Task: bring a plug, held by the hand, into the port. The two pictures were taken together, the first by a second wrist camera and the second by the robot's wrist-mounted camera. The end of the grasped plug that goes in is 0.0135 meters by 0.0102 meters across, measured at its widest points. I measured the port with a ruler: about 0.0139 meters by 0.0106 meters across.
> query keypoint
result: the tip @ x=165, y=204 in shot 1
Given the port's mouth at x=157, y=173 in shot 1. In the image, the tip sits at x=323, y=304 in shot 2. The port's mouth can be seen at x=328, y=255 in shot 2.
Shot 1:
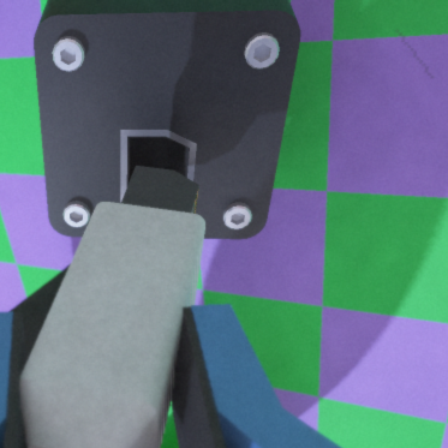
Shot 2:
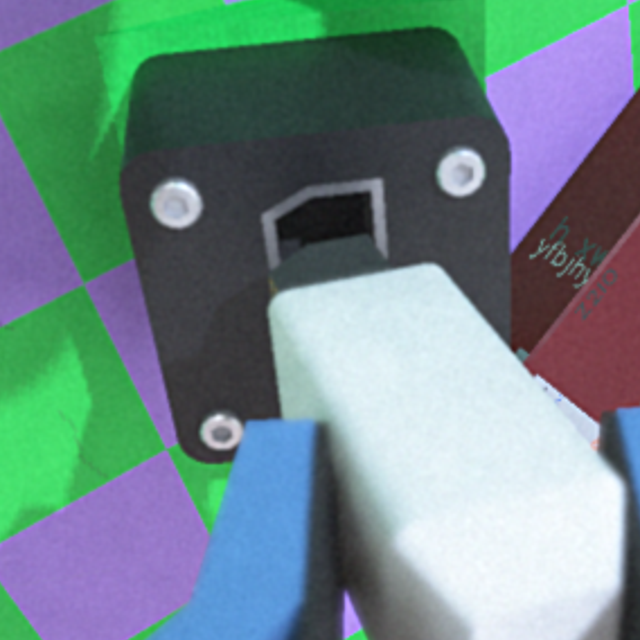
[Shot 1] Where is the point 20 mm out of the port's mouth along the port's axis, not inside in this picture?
x=156, y=239
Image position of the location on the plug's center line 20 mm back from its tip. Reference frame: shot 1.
x=139, y=284
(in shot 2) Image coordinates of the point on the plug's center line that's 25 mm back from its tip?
x=400, y=432
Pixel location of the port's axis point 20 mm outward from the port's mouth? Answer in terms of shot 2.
x=346, y=356
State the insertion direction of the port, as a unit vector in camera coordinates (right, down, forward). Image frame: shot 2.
[-0.14, -0.64, 0.75]
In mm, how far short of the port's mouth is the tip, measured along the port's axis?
10.1 mm
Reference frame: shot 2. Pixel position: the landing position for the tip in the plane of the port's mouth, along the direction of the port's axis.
x=315, y=256
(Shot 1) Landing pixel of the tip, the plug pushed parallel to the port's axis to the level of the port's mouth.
x=165, y=173
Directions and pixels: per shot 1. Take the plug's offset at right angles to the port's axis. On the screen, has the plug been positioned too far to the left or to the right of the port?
It has been positioned too far to the right.
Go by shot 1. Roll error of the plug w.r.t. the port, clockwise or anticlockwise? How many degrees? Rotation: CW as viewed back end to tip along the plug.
1° clockwise
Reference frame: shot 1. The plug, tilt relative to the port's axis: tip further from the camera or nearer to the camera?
Nearer
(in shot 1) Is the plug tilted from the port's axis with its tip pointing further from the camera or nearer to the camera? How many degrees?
3° nearer
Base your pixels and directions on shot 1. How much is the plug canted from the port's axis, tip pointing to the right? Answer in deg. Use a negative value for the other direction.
11
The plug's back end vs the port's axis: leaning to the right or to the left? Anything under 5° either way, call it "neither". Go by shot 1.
Left
